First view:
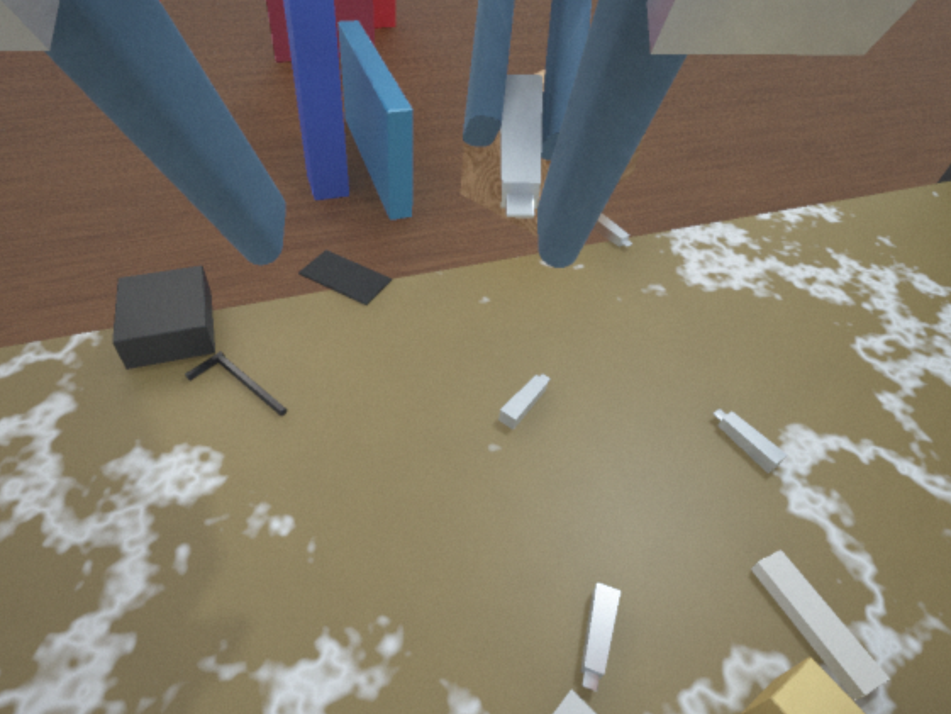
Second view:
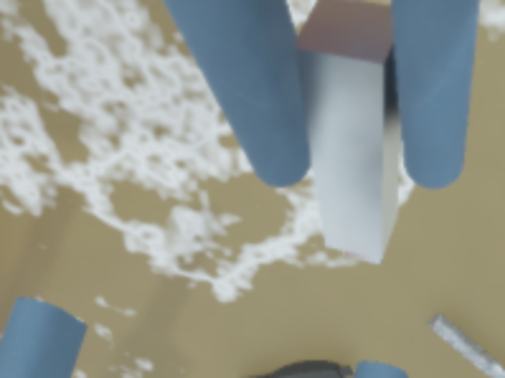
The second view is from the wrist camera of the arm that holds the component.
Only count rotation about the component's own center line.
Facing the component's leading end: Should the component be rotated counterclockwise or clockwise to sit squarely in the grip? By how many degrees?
Clockwise, 14 deg
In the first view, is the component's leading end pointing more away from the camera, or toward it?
Toward
